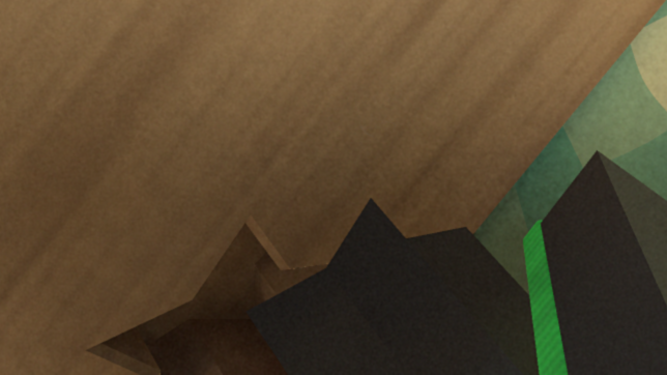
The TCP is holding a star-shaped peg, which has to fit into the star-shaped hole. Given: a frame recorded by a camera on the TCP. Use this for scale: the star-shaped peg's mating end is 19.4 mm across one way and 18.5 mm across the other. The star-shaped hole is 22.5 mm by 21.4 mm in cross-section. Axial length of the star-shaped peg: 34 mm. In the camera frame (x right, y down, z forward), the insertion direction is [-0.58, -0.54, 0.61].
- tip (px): (359, 295)
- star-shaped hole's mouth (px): (236, 335)
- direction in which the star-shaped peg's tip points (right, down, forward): [-0.58, -0.54, 0.61]
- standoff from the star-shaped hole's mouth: 7.2 mm
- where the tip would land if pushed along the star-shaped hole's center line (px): (315, 237)
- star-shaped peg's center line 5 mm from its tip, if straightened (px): (393, 338)
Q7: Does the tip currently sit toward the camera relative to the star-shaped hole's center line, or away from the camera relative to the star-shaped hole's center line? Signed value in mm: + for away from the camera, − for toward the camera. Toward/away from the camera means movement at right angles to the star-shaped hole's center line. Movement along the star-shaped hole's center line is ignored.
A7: -4.6
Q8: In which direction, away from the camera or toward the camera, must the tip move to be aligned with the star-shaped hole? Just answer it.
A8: away
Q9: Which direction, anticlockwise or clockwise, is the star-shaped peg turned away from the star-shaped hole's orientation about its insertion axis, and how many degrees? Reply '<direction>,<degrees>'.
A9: anticlockwise,4
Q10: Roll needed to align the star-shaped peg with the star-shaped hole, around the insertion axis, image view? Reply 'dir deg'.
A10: cw 4
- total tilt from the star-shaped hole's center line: 0°
